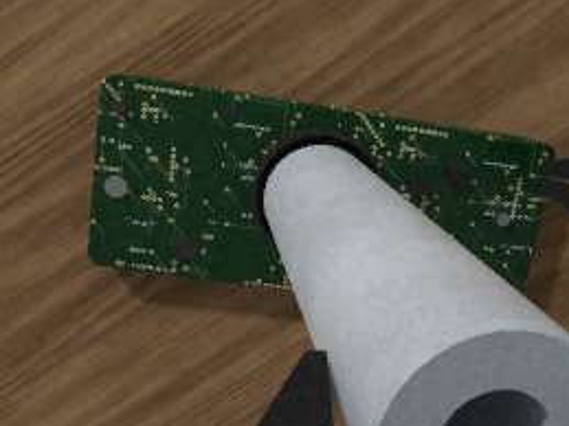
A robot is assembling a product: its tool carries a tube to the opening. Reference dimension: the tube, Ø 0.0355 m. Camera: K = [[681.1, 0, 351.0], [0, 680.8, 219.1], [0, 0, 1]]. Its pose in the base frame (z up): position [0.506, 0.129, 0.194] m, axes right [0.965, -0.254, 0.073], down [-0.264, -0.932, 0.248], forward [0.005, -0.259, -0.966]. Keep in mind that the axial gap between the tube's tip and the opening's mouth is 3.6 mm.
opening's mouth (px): (320, 199)
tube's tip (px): (319, 199)
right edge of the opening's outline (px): (383, 198)
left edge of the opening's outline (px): (256, 200)
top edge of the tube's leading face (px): (318, 145)
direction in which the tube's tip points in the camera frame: [-0.21, -0.27, 0.94]
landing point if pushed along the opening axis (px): (318, 197)
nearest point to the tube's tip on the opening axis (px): (320, 201)
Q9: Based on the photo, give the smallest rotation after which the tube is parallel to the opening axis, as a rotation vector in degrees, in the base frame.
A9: [-3, -8, 0]
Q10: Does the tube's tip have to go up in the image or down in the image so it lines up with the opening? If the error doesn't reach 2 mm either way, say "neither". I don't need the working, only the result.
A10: neither
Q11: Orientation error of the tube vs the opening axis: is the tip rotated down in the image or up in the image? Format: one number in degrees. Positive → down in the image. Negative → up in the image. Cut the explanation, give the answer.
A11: -1
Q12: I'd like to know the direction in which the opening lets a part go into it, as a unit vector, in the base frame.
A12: [0.00, 0.00, -1.00]
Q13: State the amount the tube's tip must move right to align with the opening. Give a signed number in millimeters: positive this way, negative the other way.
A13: 0
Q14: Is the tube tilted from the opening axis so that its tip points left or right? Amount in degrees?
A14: left, 8°
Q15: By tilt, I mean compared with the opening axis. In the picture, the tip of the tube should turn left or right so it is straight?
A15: right
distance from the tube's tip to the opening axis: 1 mm
